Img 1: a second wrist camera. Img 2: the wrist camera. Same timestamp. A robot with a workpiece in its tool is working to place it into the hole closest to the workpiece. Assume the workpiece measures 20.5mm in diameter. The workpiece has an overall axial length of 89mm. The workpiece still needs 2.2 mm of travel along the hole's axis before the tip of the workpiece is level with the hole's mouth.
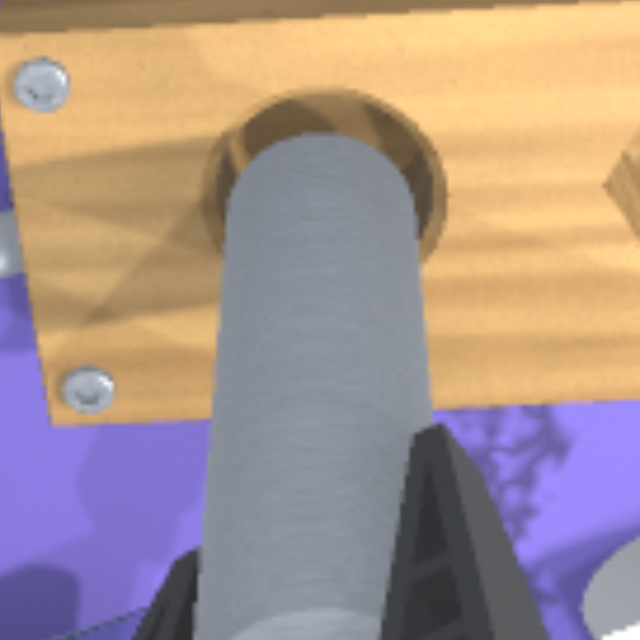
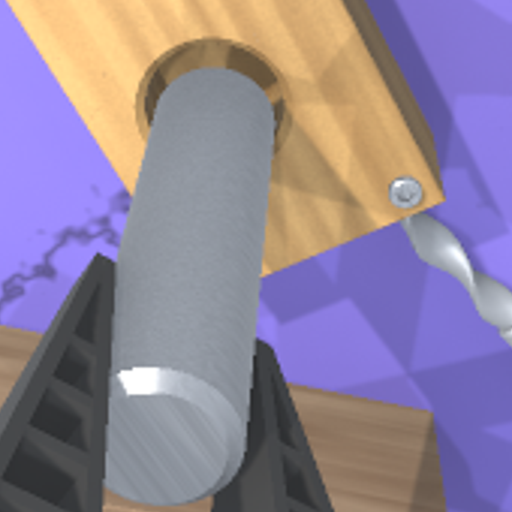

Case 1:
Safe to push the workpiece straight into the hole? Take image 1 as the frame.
Not yet. Swing the workpiece's tail end 2.2° left, pivoting on its tip. Then guide it straight in.
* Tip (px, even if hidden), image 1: [321, 211]
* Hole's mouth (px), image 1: [324, 200]
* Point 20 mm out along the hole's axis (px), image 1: [317, 289]
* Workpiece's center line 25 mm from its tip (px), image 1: [321, 321]
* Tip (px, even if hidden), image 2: [215, 117]
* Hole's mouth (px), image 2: [213, 110]
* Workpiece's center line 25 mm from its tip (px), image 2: [203, 187]
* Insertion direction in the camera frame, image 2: [0.05, -0.51, 0.86]
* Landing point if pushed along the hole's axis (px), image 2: [216, 111]
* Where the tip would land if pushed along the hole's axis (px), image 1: [321, 202]
